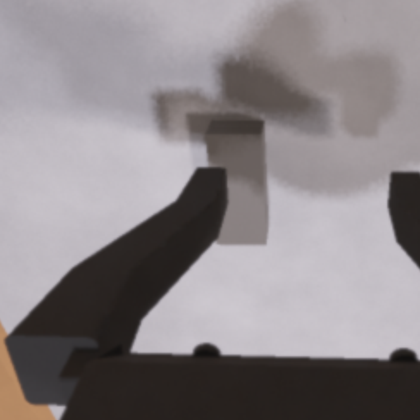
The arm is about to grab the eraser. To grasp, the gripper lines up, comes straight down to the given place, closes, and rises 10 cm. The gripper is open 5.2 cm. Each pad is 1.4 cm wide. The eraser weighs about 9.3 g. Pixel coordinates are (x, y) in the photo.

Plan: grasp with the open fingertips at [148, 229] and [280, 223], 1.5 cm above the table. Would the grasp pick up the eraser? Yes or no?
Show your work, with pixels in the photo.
Way in: clear.
Between the pads: nothing. They close 0.4 cm short of it.
Answer: No
